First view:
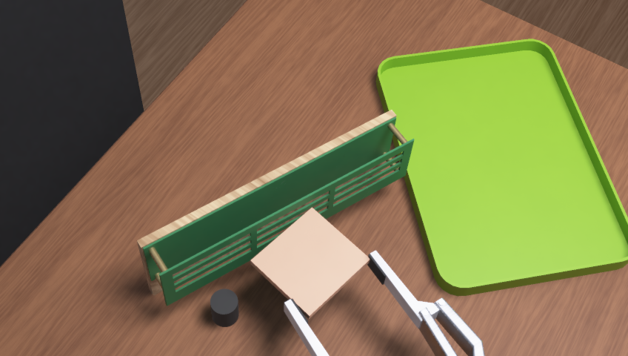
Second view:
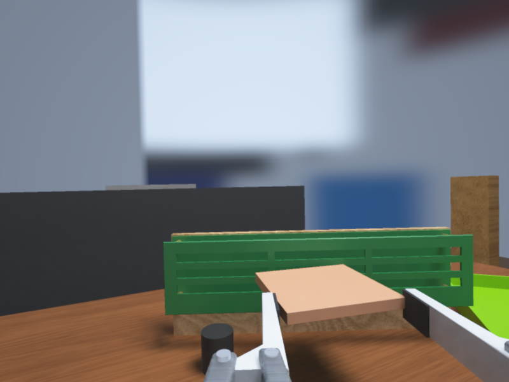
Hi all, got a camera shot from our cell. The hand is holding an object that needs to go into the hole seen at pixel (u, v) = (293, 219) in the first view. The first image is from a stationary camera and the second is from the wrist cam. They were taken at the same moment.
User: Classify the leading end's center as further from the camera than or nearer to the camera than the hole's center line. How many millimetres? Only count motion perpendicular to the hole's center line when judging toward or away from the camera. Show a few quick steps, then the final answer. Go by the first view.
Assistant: The first view: leading end at (281, 235), hole at (293, 219)
The second view: leading end at (300, 272), hole at (320, 270)
Let g be the gap along the axis, d the offset away from the first view's camera, and s the offset to the right in the first view
s ≈ -14.3 mm
In the first view it looks 4.3 mm out along the axis: 0.91 g + 0.41 d = 4.3
In the second view it looks -7.1 mm out along the axis: 0.36 g + 0.87 d + 0.34 s = -7.1
Solving: g = 7.2 mm, d = -5.6 mm
So: nearer, 5.6 mm
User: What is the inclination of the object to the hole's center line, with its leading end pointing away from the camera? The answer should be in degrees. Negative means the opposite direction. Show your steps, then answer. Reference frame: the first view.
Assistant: If it were straight, the object would be seen about 66° from end-on
It's seen about 72° from end-on
Its tail end leans 72 - 66 = 6° further from the camera, so its leading end points nearer to the camera
So: -6
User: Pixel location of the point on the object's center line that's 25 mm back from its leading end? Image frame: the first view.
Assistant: (305, 256)
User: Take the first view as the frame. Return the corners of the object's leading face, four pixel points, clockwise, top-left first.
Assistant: (250, 260), (311, 207), (311, 211), (250, 263)
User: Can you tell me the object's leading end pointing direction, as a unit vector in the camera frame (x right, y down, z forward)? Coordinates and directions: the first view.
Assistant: [-0.71, -0.62, 0.33]
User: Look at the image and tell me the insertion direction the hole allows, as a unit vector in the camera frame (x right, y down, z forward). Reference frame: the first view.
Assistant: [-0.54, -0.72, 0.43]
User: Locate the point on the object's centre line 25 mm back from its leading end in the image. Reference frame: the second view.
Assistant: (316, 285)
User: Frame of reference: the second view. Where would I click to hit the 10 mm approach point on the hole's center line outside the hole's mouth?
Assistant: (323, 274)
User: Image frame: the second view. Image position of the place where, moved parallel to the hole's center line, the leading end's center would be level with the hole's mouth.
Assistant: (299, 269)
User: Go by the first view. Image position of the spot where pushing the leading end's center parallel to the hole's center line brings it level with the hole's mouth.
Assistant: (276, 227)
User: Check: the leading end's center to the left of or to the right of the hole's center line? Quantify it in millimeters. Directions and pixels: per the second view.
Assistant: left, 15.3 mm
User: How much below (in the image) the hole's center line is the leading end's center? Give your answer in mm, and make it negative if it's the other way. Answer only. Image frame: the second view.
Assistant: -0.7
